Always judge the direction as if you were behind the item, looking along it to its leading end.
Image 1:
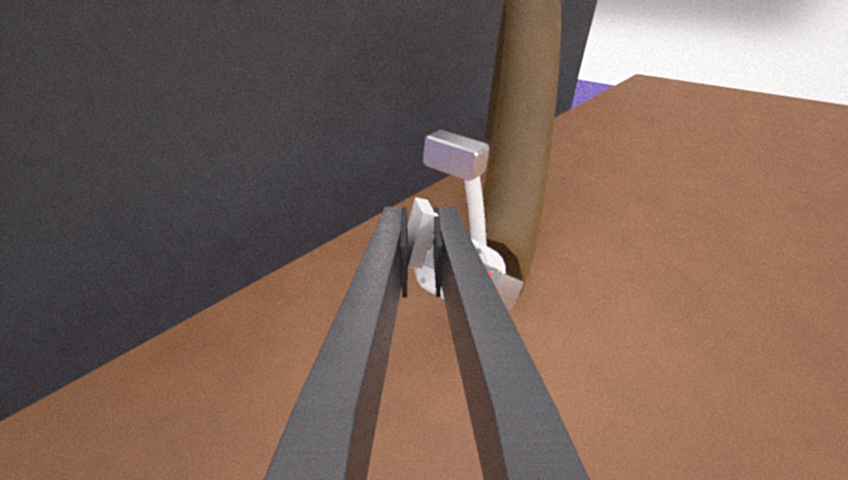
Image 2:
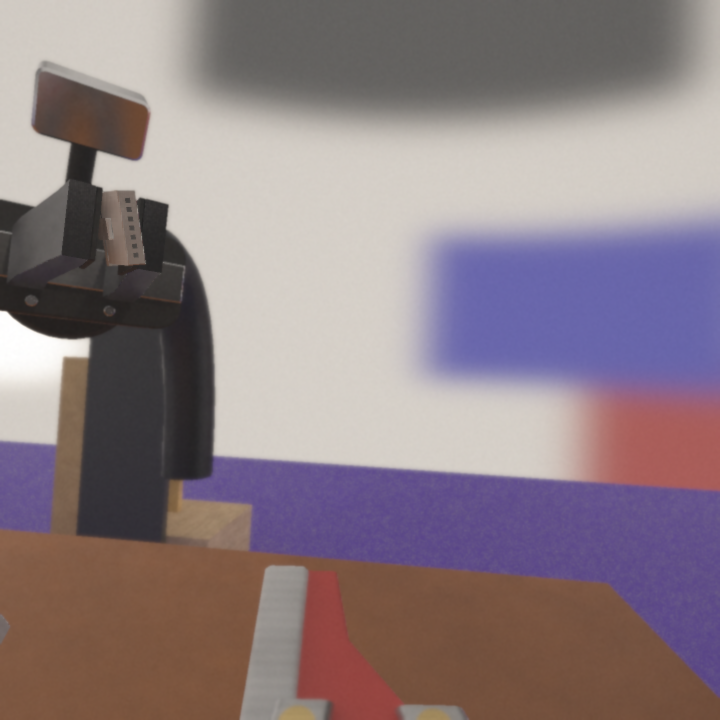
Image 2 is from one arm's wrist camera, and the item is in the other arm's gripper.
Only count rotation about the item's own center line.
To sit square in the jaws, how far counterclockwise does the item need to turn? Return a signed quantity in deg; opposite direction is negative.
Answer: 15.6
